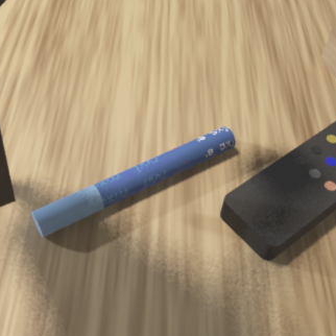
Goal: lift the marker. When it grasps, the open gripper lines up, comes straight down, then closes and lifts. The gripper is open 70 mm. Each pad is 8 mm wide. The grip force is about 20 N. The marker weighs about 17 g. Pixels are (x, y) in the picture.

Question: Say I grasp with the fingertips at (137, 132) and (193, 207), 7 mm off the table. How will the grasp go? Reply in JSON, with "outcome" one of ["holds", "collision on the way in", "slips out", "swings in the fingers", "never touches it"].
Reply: {"outcome": "holds"}
